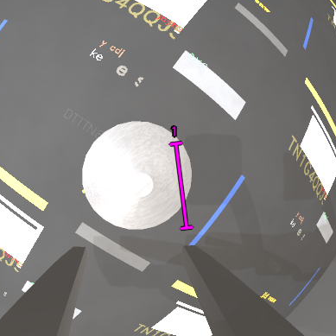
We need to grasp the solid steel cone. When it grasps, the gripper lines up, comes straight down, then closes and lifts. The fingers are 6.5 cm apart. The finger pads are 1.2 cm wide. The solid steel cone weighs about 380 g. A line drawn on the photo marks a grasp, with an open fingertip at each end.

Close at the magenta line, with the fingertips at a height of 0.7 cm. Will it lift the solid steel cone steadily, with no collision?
No.
